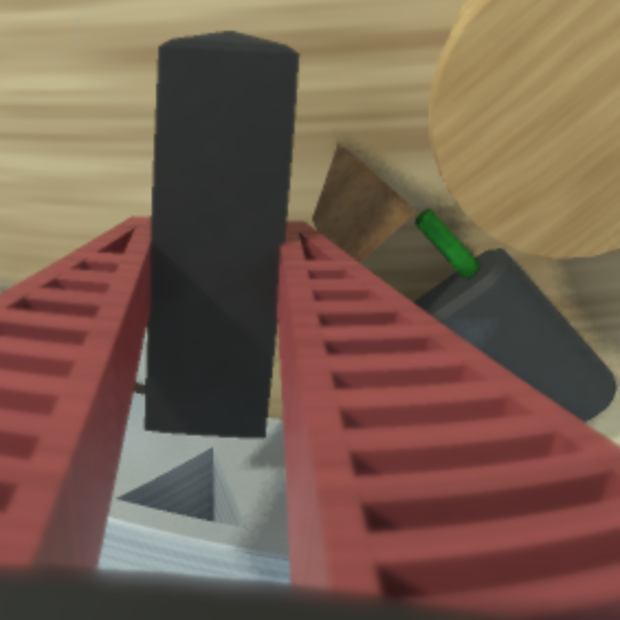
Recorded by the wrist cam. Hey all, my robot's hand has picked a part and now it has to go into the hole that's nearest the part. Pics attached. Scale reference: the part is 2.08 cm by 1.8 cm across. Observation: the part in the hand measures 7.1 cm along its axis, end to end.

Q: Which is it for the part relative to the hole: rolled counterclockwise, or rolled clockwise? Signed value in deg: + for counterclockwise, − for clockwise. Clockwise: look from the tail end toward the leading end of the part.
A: 14
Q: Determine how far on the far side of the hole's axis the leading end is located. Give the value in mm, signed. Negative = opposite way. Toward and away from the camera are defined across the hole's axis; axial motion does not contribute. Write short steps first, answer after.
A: Leading end at (206, 420), hole at (191, 490)
Gap along the axis ≈ 18.8 mm
Pushed straight in, it lands at (204, 490)
Its miss has a component of 0.1 px to the near side
Scale that way ≈ 3.36 px/mm
Offset = 0.1 / 3.36 = 0.0 mm
Answer: 0.0
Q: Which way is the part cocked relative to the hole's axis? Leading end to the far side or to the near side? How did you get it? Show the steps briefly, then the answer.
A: If it were straight, the part would be seen about 51° from end-on
It's seen about 53° from end-on
Its tail end leans 53 - 51 = 2° to the far side, so its leading end points to the near side
Answer: near side
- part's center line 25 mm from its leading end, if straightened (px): (208, 306)
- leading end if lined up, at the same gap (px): (192, 419)
